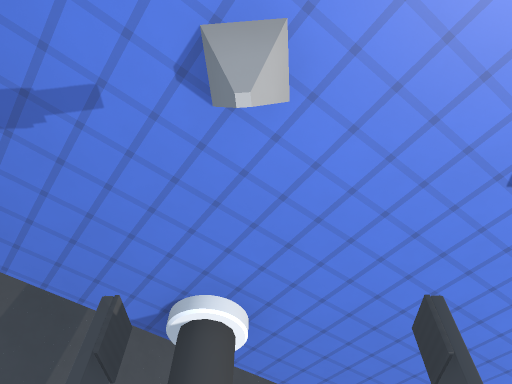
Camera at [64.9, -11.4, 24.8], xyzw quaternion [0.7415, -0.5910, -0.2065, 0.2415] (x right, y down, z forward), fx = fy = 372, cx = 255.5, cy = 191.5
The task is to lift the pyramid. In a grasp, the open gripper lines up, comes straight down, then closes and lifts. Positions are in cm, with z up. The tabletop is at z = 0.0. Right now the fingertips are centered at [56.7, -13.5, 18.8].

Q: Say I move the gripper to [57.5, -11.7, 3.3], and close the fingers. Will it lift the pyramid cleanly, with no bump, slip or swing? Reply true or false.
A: true
